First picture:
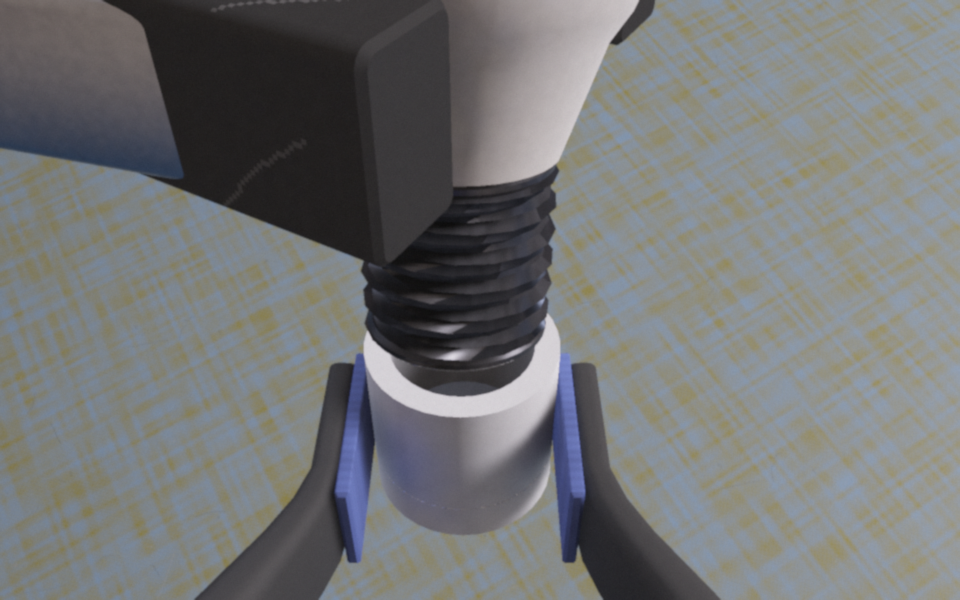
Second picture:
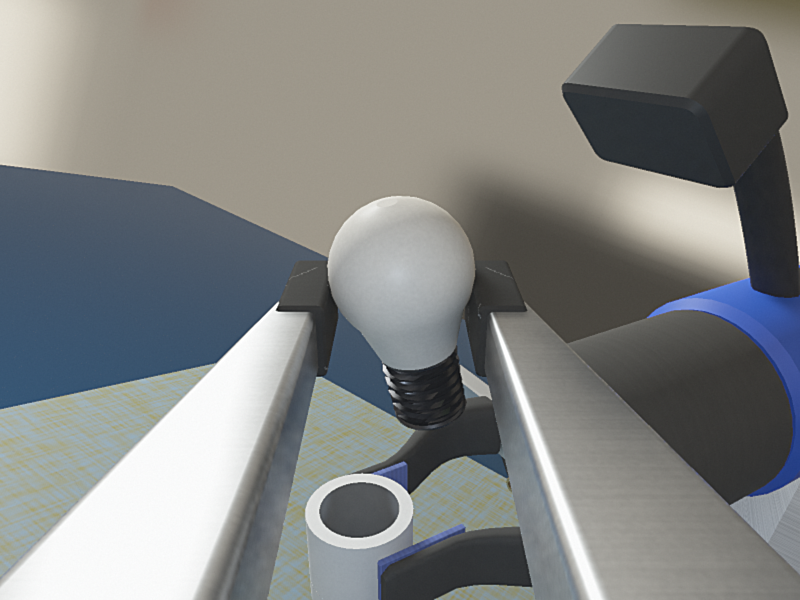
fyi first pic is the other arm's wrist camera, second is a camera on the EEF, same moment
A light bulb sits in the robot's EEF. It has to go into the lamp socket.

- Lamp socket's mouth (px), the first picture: (462, 342)
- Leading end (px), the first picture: (456, 324)
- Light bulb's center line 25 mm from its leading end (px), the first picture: (458, 48)
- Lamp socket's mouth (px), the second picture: (359, 508)
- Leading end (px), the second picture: (430, 408)
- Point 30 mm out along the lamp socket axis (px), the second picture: (355, 395)
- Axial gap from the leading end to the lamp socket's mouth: 21 mm
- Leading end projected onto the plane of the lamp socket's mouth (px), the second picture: (429, 480)
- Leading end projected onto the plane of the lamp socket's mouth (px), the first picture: (460, 463)
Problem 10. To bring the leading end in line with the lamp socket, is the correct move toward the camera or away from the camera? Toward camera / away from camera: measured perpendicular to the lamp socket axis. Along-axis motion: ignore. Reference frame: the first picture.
Away
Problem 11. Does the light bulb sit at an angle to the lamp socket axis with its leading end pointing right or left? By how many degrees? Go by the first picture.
Left, 1°
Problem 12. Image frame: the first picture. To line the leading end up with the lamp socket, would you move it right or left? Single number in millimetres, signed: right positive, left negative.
+1
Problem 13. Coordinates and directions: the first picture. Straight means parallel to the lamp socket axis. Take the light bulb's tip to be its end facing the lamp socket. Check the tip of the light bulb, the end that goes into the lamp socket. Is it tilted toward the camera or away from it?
Toward the camera
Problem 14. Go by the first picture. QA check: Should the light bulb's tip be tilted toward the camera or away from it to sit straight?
The tip should be tilted 12° away from the camera.
